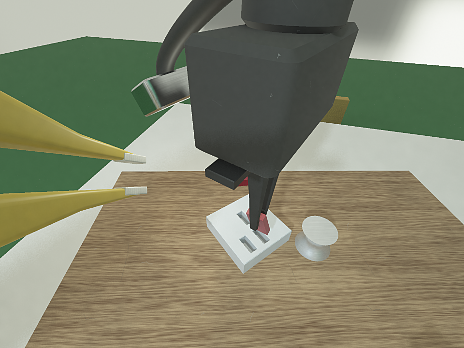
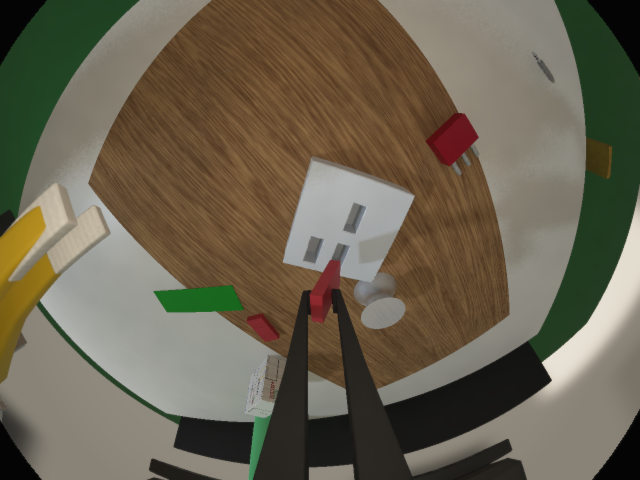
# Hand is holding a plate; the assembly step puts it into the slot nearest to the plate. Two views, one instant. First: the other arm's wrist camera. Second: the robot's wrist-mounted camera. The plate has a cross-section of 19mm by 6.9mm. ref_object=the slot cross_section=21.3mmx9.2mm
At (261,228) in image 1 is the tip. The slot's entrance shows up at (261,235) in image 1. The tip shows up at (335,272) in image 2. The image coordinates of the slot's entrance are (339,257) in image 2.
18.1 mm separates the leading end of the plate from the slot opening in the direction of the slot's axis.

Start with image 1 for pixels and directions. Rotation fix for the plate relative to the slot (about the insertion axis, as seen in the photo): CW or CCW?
CW
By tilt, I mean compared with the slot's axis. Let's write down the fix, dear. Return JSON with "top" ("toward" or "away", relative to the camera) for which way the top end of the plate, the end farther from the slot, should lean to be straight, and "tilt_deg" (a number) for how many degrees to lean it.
{"top": "away", "tilt_deg": 17}
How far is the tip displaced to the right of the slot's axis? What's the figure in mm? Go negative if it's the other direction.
-1.3
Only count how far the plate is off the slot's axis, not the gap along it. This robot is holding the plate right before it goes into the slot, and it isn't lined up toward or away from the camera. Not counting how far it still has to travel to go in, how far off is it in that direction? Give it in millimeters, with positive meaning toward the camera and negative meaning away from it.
+4.4 mm
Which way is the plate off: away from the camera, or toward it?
toward
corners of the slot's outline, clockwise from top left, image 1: (252,230), (258,227), (270,239), (264,243)
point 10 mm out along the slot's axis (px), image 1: (262,230)
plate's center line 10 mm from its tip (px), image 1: (259,225)
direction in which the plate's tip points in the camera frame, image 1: [0.24, 0.56, 0.80]
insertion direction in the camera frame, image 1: [-0.03, 0.75, 0.66]
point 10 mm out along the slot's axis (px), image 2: (340,264)
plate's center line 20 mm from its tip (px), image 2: (326,289)
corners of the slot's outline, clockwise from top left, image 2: (338,243), (350,246), (340,269), (328,267)
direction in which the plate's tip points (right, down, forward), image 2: [0.32, -0.40, 0.86]
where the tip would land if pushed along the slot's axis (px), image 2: (333,257)
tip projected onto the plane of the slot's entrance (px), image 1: (259,237)
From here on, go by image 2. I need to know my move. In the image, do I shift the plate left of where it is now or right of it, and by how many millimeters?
Right of it, 4.6 mm
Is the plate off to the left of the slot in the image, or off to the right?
It's off to the left.
